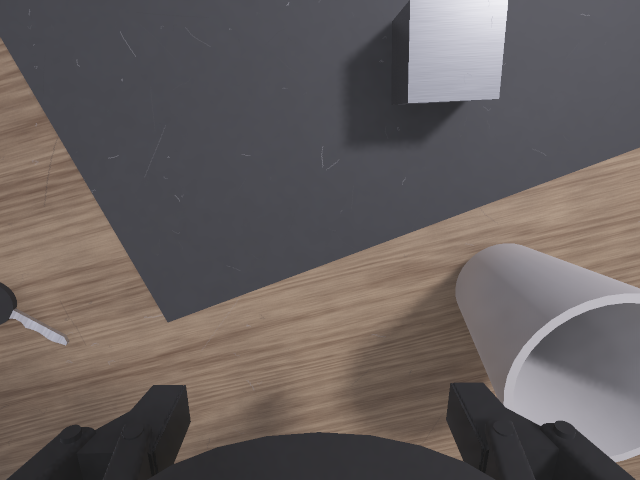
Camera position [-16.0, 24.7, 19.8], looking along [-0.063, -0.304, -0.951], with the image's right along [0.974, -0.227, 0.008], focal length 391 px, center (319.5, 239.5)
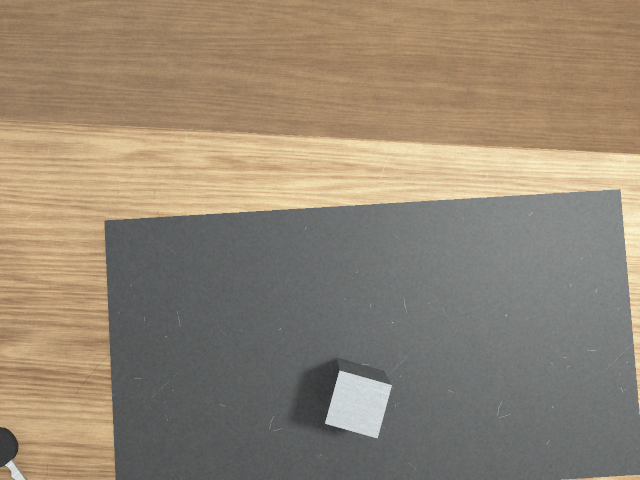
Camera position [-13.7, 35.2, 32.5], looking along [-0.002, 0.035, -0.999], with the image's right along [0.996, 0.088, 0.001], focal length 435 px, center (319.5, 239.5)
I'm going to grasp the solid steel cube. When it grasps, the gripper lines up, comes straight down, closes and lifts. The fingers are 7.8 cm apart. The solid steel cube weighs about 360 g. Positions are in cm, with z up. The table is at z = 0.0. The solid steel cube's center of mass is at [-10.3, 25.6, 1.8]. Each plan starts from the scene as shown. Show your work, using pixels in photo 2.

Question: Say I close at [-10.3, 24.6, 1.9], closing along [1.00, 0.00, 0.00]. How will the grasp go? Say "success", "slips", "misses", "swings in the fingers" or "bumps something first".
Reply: Open fingertips: [300, 406] and [412, 415]
Their height above the table: 1.9 cm
Way in: clear.
The fingers overlap it by 1.7 cm from their tips.
Width at the pads: 3.7 cm
Once gripped, the pads press on it about 5° from head-on.
Weight: about 360 g
Center of mass: [356, 395], 1.1 cm horizontally from the middle of where it's gripped
The pads can hold that.
Answer: success

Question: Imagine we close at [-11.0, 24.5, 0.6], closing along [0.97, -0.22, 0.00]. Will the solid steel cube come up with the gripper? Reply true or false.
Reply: Open fingertips: [292, 387] and [395, 421]
Their height above the table: 0.6 cm
Way in: clear.
The fingers overlap it by 3.0 cm from their tips.
Width at the pads: 3.6 cm
Once gripped, the pads press on it head-on.
Weight: about 360 g
Center of mass: [356, 395], 1.5 cm horizontally from the middle of where it's gripped
The pads can hold that.
Answer: true

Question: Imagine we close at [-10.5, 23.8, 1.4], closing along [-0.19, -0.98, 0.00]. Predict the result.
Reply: Open fingertips: [335, 472] and [365, 365]
Their height above the table: 1.4 cm
Way in: clear.
The fingers overlap it by 2.2 cm from their tips.
Width at the pads: 3.5 cm
Once gripped, the pads press on it head-on.
Weight: about 360 g
Center of mass: [356, 395], 0.2 cm horizontally from the middle of where it's gripped
The pads can hold that.
Answer: It's held firmly, and lifts cleanly.

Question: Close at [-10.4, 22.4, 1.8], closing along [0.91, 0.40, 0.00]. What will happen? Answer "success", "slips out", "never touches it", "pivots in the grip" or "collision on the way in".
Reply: Open fingertips: [297, 460] and [403, 423]
Their height above the table: 1.8 cm
Way in: clear.
The fingers overlap it by 1.8 cm from their tips.
They meet a corner or a slope.
That's too steep for friction to hold.
Answer: slips out
